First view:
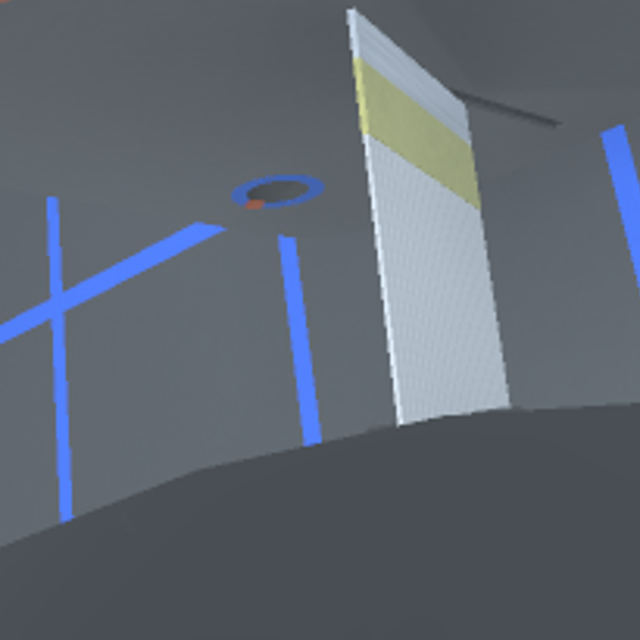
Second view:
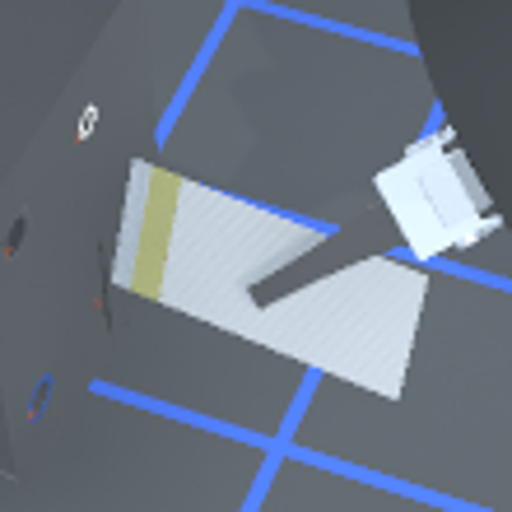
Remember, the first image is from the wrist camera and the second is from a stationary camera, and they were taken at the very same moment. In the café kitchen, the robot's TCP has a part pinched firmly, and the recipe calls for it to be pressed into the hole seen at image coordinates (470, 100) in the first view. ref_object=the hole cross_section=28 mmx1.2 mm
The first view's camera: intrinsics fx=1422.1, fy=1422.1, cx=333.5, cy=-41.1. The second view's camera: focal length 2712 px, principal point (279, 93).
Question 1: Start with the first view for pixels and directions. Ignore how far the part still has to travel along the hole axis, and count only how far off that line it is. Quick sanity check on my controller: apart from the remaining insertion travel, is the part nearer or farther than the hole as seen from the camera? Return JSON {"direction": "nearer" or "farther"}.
{"direction": "nearer"}
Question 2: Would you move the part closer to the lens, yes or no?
No
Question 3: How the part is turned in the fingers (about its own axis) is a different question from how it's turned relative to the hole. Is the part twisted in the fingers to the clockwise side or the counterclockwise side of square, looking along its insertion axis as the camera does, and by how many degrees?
the counterclockwise side, 17.8 degrees
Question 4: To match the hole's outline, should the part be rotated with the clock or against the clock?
against
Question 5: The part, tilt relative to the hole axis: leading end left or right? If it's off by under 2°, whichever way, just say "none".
none
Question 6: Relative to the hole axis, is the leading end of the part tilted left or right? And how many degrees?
1.1° right
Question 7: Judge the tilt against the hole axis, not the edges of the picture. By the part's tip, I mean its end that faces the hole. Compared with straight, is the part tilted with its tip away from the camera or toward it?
It's tilted with its tip toward the camera.
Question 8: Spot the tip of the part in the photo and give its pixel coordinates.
(411, 62)
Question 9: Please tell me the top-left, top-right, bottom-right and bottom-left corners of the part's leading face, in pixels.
(350, 12), (356, 10), (463, 103), (457, 104)
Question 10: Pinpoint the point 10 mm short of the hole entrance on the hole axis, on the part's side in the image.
(488, 201)
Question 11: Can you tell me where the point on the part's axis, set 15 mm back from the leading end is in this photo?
(435, 236)
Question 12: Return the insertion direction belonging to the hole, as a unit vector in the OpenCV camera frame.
[-0.12, -0.87, 0.47]
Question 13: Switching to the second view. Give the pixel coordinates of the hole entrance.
(105, 288)
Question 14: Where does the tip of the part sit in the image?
(122, 221)
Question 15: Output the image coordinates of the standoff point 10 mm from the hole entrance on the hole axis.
(153, 305)
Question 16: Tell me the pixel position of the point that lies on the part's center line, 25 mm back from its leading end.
(243, 270)
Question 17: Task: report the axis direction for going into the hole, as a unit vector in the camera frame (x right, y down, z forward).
[-0.92, -0.30, 0.27]
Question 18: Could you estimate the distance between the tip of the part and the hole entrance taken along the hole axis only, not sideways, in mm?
2
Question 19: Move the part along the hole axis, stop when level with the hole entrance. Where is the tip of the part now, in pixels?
(113, 218)
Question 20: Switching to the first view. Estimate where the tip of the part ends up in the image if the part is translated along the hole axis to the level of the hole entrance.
(408, 43)
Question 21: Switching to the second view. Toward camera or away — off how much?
9 mm toward the camera.
